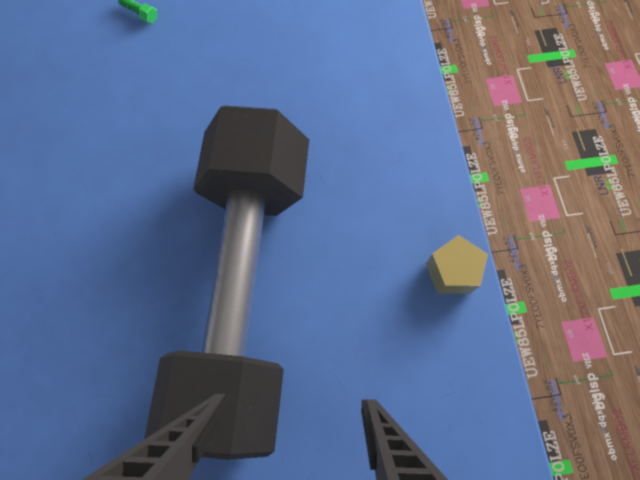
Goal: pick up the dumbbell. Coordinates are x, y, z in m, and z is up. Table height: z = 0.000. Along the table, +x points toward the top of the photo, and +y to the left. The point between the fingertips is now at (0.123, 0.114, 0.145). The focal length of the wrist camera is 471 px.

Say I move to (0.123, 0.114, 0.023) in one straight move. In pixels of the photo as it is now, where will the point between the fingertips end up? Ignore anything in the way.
(309, 403)

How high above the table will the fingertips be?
0.023 m

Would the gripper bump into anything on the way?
Yes
